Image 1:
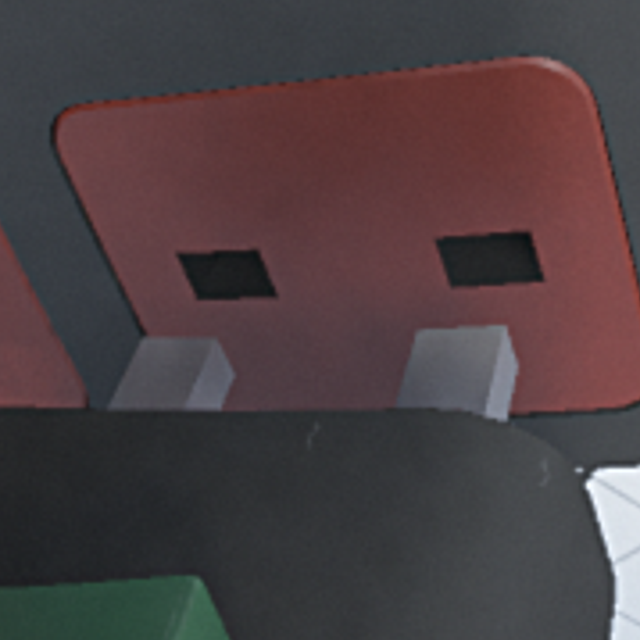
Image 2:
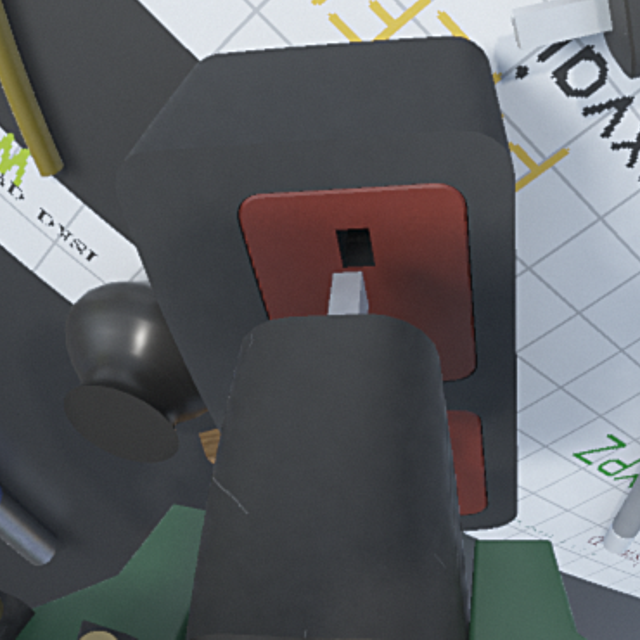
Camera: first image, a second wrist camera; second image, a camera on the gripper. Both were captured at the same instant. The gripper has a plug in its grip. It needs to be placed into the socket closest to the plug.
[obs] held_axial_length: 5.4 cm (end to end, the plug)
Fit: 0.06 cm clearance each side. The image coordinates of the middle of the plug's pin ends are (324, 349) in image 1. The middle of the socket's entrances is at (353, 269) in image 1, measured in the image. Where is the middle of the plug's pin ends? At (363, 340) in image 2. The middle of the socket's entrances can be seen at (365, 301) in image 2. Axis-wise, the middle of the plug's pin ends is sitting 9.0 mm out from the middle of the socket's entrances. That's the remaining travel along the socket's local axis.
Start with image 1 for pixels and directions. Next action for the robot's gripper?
It's lined up and straight, so slide it straight in.
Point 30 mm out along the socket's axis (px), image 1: (238, 576)
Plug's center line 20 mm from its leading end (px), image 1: (244, 566)
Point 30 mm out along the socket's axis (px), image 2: (356, 454)
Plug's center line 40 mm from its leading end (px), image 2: (355, 586)
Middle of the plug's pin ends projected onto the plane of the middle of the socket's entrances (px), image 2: (366, 300)
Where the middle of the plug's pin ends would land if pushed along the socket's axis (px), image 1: (353, 269)
